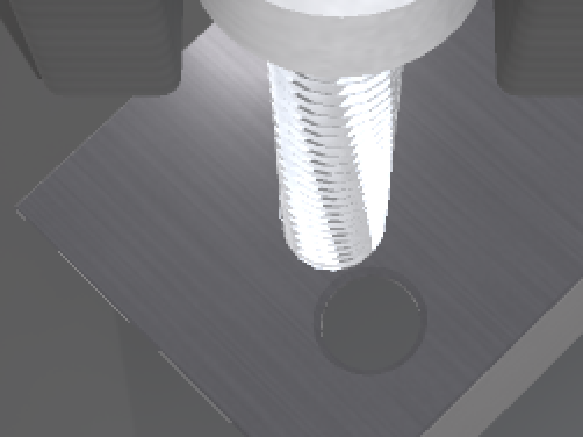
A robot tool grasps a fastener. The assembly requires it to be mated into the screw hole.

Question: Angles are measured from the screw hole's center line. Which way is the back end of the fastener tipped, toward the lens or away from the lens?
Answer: Toward the lens

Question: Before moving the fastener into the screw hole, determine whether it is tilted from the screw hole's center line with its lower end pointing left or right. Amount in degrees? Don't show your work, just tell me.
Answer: left, 6°

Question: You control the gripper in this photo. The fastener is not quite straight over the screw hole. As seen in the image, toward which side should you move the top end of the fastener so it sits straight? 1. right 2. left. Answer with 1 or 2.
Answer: 2

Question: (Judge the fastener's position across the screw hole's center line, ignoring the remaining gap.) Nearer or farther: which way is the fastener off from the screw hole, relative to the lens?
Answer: Farther

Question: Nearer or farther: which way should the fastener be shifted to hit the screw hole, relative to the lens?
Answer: Nearer

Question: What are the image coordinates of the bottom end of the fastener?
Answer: (332, 222)

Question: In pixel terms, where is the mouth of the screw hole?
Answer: (369, 320)

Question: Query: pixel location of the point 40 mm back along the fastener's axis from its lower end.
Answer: (336, 36)

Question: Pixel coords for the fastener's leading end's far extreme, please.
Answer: (322, 176)

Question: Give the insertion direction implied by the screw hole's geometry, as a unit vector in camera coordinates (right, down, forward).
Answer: [0.12, 0.23, 0.97]

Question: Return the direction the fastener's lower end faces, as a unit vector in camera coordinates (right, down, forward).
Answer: [0.00, 0.19, 0.98]

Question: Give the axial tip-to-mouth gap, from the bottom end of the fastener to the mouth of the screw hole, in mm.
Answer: 29.0 mm

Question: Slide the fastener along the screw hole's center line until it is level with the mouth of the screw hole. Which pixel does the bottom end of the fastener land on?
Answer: (356, 314)
